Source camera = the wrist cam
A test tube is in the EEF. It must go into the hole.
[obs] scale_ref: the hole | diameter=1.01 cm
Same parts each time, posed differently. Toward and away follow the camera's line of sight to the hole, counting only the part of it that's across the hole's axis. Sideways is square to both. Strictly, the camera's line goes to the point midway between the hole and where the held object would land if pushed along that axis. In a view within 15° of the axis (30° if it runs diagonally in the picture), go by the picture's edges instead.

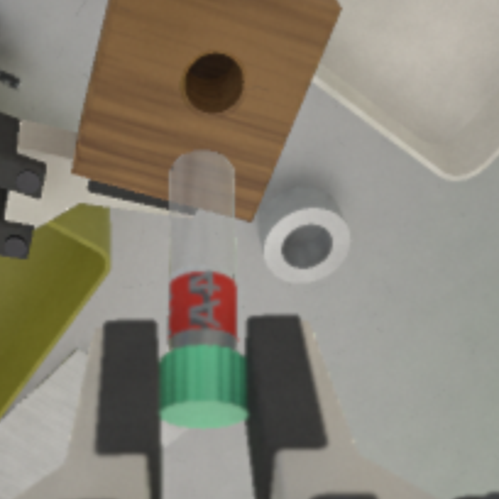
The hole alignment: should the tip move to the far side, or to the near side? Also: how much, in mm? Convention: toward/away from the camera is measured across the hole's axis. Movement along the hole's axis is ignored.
near side, 2.4 mm
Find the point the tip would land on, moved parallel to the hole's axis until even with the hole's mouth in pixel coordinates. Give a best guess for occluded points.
(195, 103)

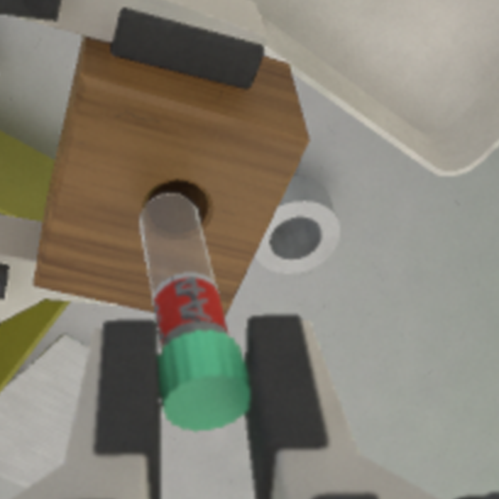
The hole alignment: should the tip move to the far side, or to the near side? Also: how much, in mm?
far side, 0.8 mm
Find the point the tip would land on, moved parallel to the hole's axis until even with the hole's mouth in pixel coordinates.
(167, 206)

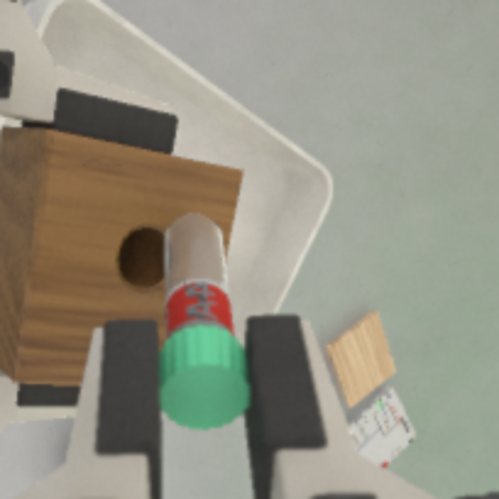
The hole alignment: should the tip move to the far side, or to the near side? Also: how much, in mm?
near side, 4.4 mm
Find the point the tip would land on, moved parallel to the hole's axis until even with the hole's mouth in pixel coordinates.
(180, 233)

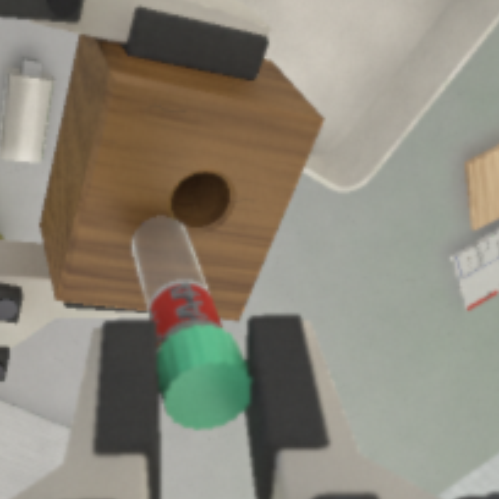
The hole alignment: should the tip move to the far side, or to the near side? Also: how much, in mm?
near side, 0.8 mm
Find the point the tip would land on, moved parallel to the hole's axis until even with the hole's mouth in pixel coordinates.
(155, 230)

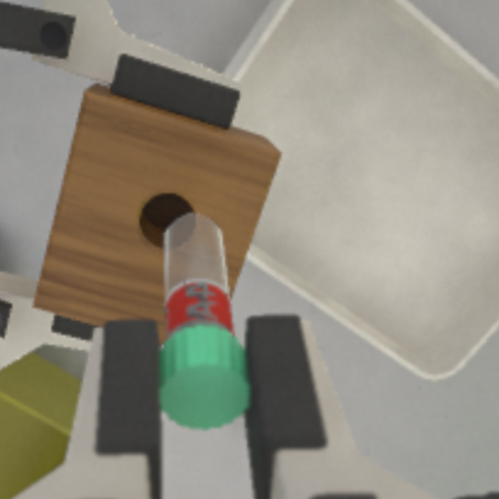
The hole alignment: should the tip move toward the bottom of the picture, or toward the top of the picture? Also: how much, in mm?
down, 0.4 mm
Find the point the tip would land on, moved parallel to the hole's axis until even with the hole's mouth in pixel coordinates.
(190, 220)

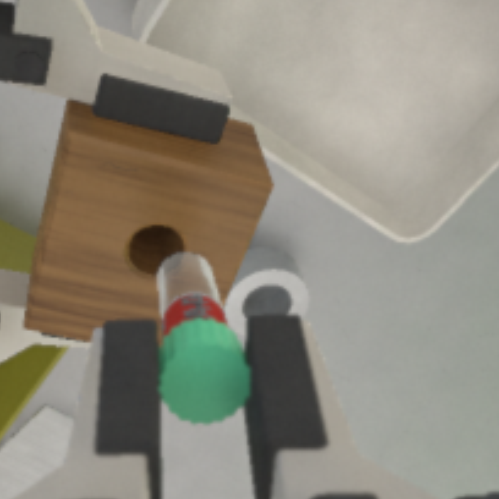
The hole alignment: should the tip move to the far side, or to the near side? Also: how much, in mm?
near side, 0.6 mm
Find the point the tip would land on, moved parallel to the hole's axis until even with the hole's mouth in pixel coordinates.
(181, 252)

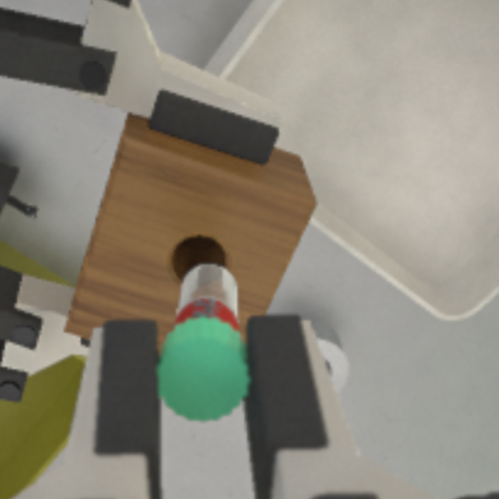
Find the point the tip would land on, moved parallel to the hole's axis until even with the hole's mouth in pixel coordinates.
(208, 262)

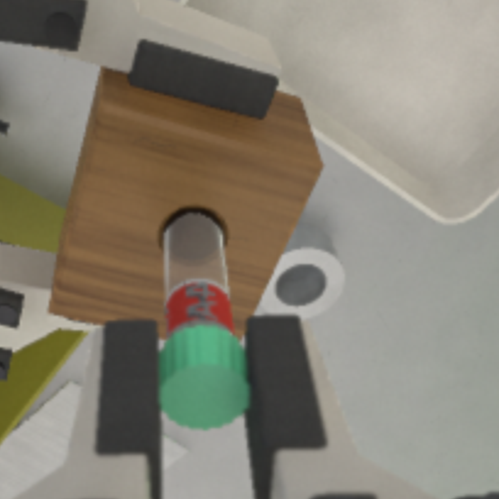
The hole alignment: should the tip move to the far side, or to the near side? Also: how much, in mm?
0.0 mm
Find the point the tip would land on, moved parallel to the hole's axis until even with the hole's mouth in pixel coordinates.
(193, 236)
